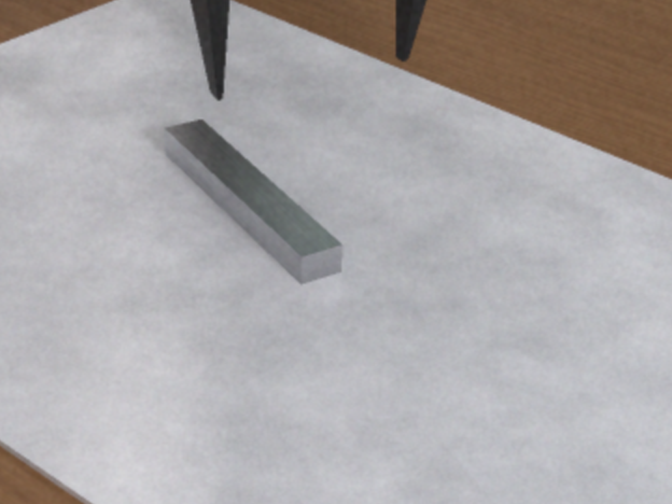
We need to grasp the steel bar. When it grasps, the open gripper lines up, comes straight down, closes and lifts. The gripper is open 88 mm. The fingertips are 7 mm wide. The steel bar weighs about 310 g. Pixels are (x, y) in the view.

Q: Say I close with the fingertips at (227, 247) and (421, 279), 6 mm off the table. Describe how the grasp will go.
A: It slips out as the fingers close.
